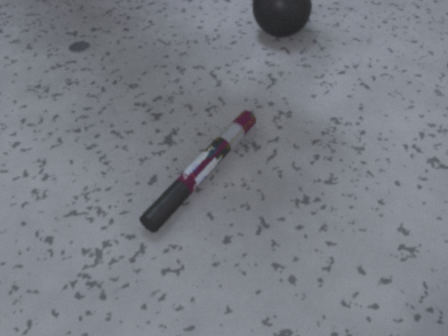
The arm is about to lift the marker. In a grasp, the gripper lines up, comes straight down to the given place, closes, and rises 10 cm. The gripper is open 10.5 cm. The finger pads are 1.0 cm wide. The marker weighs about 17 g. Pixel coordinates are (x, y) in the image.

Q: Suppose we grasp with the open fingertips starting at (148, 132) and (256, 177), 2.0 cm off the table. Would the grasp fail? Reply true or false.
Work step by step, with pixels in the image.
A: Way in: clear.
Between the pads: nothing. They close 0.4 cm short of it.
Answer: true
